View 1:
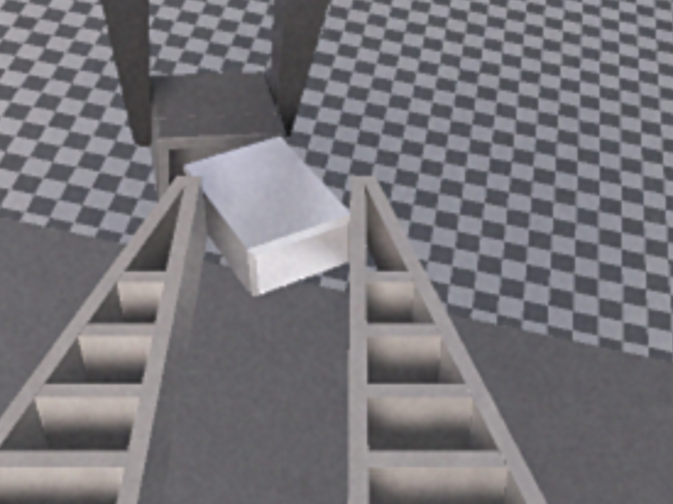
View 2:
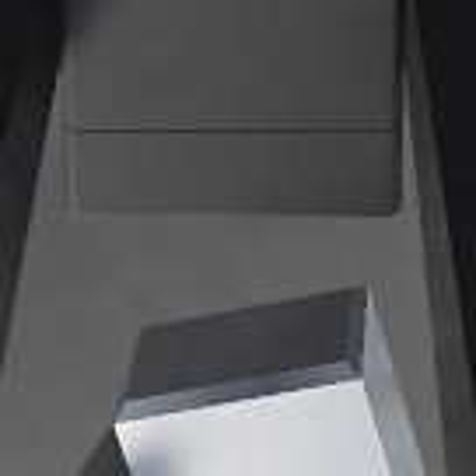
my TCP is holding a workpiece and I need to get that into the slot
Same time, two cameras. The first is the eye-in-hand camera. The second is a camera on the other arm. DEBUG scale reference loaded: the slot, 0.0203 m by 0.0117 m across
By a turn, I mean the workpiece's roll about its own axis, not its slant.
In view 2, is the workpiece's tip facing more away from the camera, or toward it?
Toward
